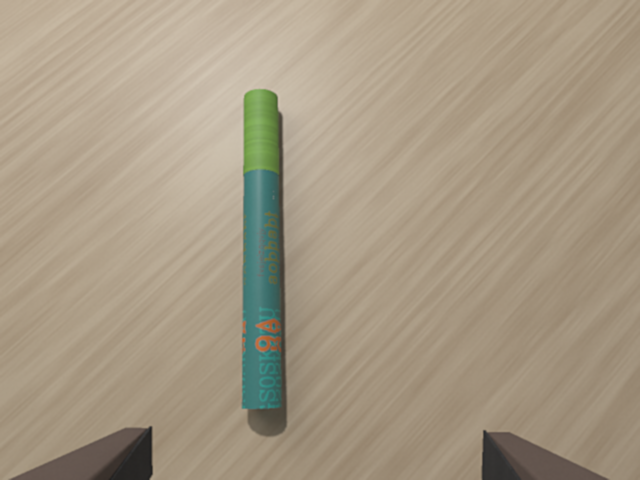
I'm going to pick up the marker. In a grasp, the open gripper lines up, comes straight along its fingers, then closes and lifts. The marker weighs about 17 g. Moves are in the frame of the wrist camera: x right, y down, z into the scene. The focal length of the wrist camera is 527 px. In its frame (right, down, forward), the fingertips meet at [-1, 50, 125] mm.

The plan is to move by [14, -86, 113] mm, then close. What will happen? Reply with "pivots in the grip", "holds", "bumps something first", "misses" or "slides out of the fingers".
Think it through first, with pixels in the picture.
Open fingertips: [263, 160] and [435, 162]
Their height above the table: 11 mm
Way in: a finger hits the marker at [260, 172].
Answer: bumps something first

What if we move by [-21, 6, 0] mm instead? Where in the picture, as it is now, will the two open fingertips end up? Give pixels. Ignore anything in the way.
[65, 474] and [394, 478]

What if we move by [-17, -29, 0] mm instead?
[80, 326] and [409, 330]

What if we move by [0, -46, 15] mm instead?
[171, 253] and [464, 256]

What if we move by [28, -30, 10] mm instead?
[273, 317] and [579, 321]
